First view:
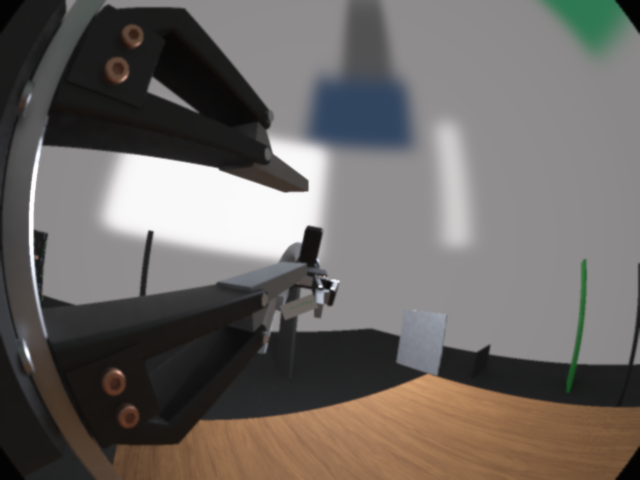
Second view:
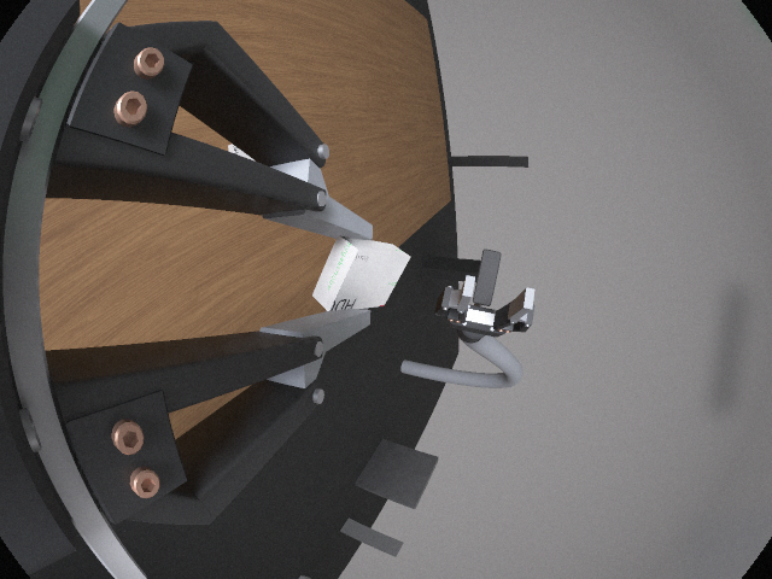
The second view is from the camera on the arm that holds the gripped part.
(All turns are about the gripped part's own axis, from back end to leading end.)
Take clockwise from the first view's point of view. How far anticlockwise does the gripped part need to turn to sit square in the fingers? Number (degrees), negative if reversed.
-31
